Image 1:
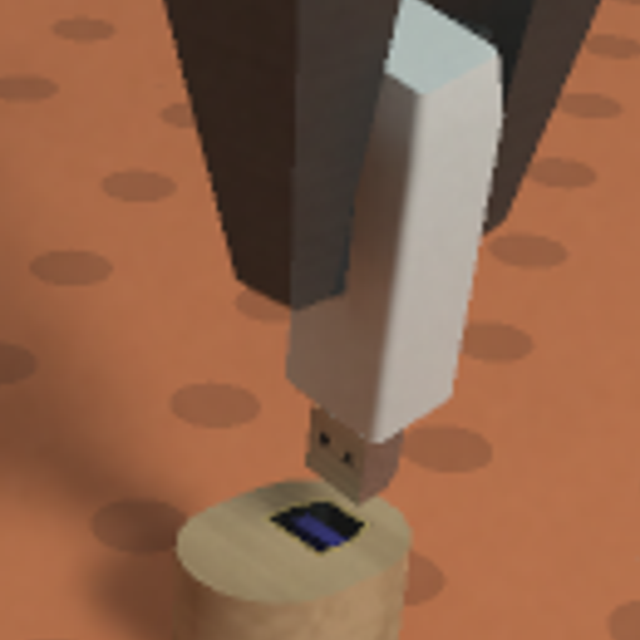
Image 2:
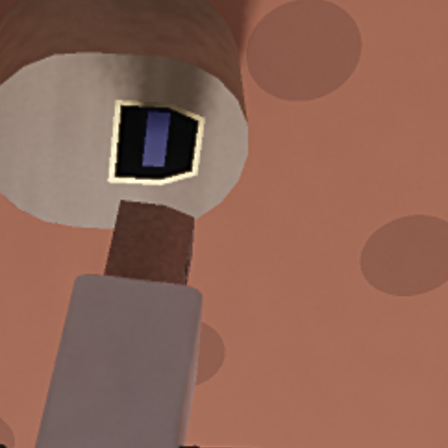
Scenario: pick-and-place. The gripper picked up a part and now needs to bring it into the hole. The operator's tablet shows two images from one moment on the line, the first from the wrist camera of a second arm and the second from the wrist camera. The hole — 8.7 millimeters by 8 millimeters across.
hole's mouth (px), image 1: [320, 524]
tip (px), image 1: [355, 471]
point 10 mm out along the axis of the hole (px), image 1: [327, 445]
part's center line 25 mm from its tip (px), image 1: [381, 289]
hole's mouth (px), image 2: [156, 144]
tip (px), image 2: [157, 230]
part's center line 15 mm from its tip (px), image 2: [133, 348]
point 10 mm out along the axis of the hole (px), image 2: [159, 202]
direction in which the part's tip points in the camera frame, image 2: [0.18, -0.81, 0.56]
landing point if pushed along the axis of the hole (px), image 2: [154, 179]
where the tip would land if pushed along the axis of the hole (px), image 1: [348, 541]
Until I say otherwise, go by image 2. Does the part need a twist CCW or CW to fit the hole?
It needs a 3.5° twist CW.
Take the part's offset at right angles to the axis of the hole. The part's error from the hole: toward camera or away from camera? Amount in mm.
Away from camera, 4.3 mm.
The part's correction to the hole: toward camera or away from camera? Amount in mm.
Toward camera, 4.3 mm.
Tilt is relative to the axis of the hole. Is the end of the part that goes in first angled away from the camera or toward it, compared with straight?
toward
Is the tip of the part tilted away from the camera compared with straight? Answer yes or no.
no
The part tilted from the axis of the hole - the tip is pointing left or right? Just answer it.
right
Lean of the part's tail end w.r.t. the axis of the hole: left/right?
left
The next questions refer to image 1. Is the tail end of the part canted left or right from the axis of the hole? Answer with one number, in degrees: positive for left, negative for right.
-1.5
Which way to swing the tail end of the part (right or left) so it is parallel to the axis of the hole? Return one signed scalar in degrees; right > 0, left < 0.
-1.5
